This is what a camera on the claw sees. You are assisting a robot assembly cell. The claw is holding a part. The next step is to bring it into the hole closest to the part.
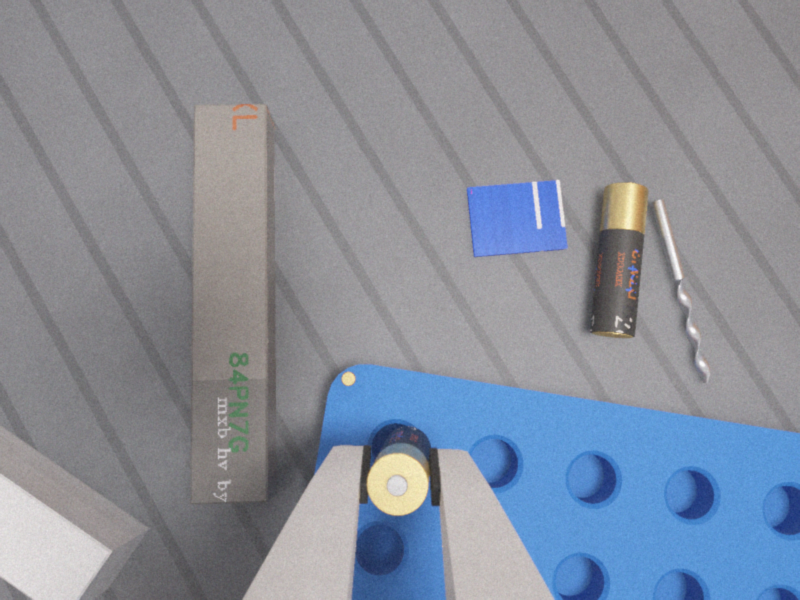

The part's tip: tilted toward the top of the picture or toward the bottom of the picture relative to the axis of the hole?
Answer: Up

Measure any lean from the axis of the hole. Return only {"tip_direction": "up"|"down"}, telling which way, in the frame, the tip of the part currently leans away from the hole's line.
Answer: {"tip_direction": "up"}

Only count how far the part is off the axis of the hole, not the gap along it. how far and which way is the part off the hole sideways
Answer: 3.5 mm right

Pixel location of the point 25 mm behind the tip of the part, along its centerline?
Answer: (403,464)

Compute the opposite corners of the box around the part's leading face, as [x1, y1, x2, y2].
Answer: [384, 425, 431, 473]

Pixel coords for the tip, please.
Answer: (407,449)

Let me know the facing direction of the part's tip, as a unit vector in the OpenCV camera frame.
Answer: [0.06, 0.05, 1.00]

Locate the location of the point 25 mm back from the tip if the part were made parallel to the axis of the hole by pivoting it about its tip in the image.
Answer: (411,458)

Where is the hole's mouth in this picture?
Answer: (395,448)

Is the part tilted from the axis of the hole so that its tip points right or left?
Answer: Right

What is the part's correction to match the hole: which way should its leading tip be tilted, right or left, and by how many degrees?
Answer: Left, 5 degrees

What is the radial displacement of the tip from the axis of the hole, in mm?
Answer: 3.5
